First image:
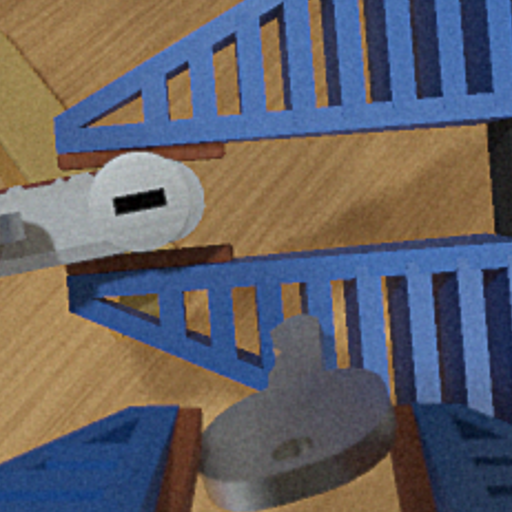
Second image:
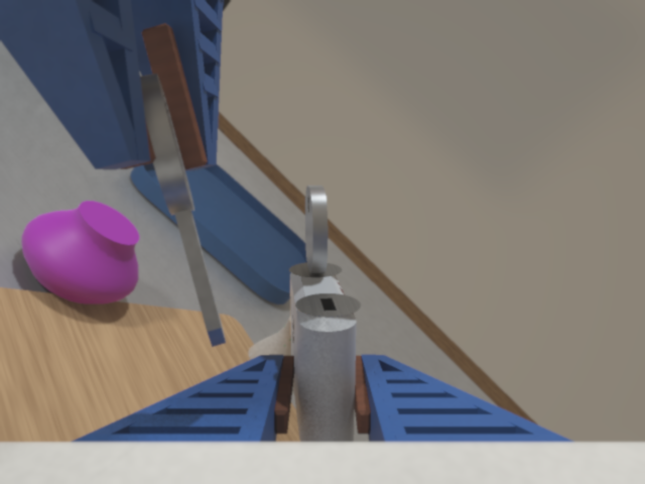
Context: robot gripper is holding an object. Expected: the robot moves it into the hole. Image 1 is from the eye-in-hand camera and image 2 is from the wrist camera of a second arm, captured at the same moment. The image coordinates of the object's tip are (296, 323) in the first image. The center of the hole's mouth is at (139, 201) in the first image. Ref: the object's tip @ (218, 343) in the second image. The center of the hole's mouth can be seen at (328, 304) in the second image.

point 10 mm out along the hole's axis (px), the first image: (135, 202)
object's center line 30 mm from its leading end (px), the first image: (296, 434)
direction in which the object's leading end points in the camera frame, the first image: [-0.02, -0.22, 0.97]
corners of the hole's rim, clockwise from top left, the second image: (319, 298), (331, 298), (336, 310), (323, 311)
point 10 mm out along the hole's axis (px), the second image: (328, 253)
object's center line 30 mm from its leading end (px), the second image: (166, 148)
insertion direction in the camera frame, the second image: [0.00, 0.97, 0.23]
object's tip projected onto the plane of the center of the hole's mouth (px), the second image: (219, 346)
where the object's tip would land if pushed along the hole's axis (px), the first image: (295, 323)
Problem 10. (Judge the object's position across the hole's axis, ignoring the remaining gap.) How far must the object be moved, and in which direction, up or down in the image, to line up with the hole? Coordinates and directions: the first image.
15.3 mm up
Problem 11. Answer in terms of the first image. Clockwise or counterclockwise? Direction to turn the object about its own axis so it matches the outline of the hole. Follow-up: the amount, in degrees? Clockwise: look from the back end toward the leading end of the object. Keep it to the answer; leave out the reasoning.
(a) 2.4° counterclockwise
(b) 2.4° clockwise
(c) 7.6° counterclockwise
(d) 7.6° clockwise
d
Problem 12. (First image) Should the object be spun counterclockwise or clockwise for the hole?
Clockwise
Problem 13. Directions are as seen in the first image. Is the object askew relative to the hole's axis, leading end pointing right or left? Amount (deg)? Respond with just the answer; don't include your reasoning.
right, 5.3°
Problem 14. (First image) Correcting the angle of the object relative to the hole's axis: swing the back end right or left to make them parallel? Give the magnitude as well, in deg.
right, 5.3°
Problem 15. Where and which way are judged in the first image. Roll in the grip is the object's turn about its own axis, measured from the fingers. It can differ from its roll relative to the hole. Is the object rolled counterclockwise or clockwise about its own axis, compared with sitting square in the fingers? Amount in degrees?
counterclockwise, 18.1°
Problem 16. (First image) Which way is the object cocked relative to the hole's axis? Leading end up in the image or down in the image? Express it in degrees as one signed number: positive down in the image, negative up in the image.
-13.9
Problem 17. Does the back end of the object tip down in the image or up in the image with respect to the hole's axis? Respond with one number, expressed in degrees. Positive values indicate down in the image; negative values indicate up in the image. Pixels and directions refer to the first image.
13.9
